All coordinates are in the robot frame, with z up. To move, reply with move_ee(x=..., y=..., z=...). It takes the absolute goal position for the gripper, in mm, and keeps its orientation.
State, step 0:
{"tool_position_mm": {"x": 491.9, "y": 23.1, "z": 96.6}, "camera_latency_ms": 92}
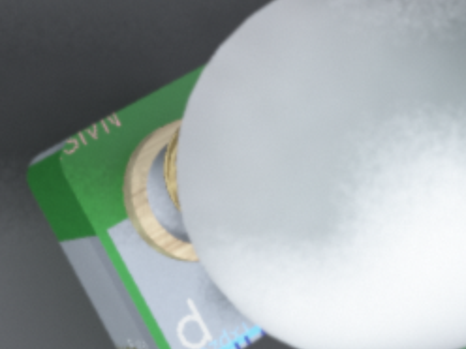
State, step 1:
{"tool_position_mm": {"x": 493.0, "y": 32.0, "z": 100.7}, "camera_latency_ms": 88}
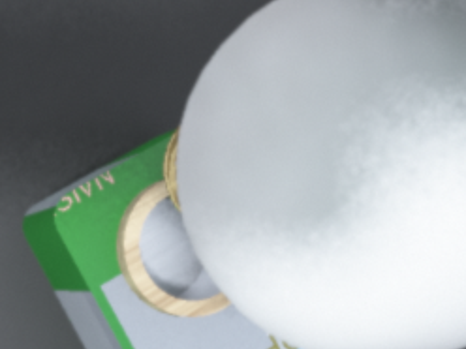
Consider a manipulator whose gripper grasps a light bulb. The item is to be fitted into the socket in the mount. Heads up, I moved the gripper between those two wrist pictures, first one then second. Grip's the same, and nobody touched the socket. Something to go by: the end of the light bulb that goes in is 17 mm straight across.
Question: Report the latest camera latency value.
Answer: 88 ms
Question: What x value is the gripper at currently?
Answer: 493.0
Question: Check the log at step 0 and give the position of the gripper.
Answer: {"x": 491.9, "y": 23.1, "z": 96.6}
